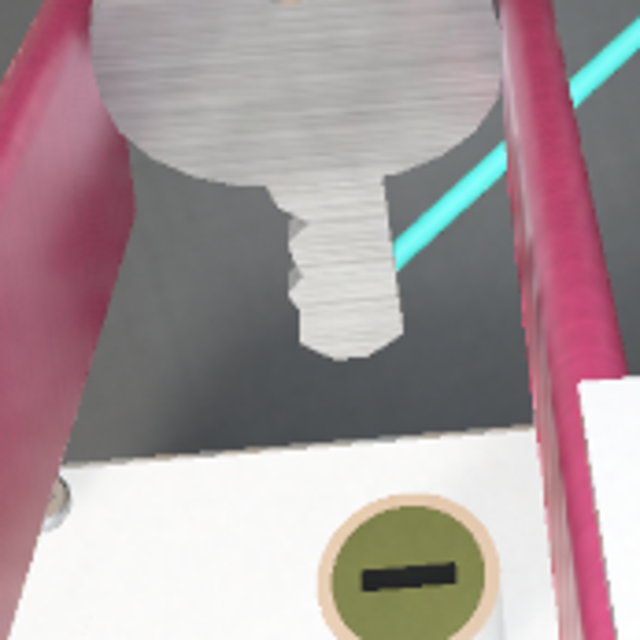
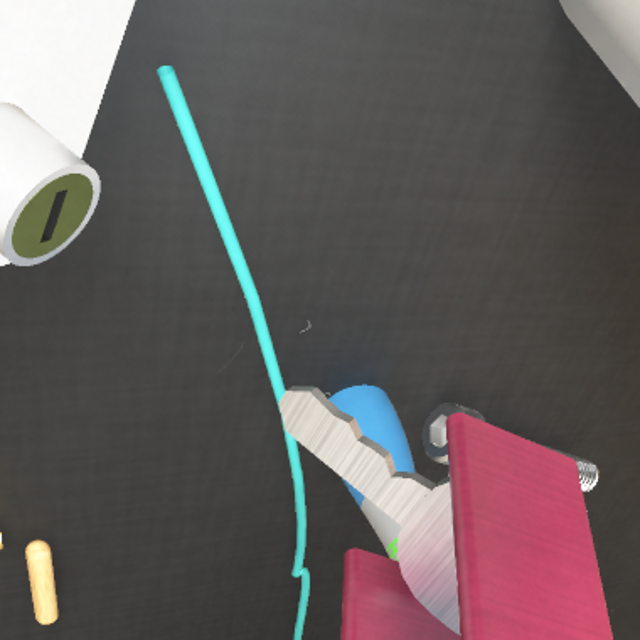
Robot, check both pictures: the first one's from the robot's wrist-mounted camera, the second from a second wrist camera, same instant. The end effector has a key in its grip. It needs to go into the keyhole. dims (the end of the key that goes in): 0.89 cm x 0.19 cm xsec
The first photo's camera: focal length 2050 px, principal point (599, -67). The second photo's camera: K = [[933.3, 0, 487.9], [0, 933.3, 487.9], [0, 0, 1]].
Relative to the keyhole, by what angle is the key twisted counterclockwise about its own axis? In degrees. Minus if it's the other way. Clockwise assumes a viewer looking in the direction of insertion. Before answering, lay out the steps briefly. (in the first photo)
Across its tip, its midline runs from (334, 349) to (367, 346)
Matched to the keyhole, that would run from (334, 349) to (367, 346)
So it's rolled about 0°
=> 0
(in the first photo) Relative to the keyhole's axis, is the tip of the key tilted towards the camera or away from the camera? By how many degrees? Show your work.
If it were straight, the key would be seen about 32° from end-on
It's seen about 32° from end-on
Its rear end leans 32 - 32 = 0°
=> 0 degrees
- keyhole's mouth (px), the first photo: (408, 577)
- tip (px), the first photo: (350, 347)
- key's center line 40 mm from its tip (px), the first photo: (297, 31)
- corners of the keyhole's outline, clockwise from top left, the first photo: (360, 570), (455, 562), (456, 584), (360, 592)
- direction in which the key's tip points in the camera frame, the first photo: [0.00, 0.68, 0.74]
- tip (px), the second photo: (285, 394)
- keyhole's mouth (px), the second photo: (53, 216)
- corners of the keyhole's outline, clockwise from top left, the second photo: (56, 191), (68, 188), (50, 239), (39, 243)
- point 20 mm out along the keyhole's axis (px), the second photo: (161, 306)
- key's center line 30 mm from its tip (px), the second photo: (447, 528)
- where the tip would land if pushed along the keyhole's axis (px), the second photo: (57, 205)
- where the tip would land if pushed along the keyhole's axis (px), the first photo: (388, 578)
